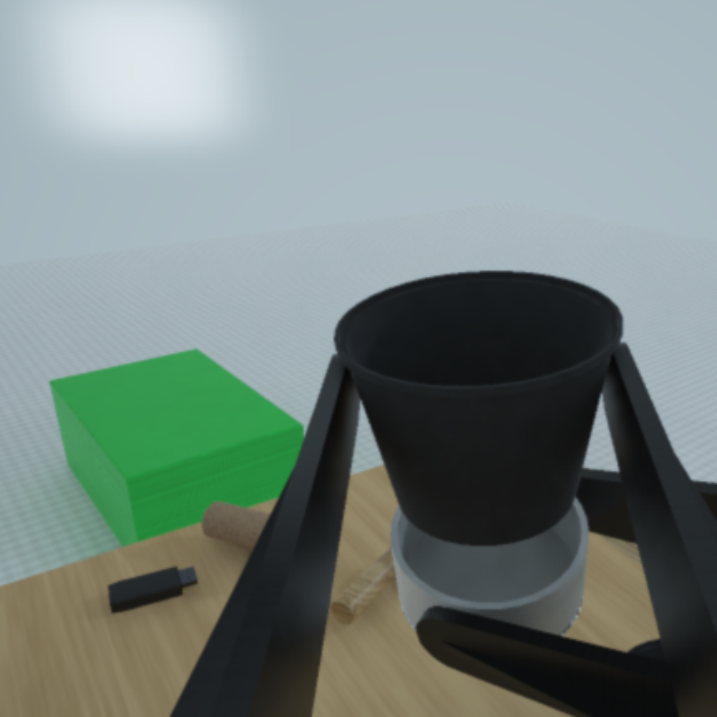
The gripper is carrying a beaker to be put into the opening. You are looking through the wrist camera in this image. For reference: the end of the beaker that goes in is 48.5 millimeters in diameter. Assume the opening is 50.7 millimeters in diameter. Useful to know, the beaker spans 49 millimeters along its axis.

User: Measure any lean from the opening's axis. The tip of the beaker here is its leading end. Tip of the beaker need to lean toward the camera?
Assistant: No

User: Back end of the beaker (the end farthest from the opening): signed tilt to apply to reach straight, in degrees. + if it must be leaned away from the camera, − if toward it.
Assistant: -7.3°

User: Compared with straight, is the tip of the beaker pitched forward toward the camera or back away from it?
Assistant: The tip is pitched forward toward the camera.

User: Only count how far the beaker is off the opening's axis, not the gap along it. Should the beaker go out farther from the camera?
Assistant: No

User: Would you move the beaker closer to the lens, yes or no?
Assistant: Yes

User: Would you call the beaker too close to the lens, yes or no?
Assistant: No
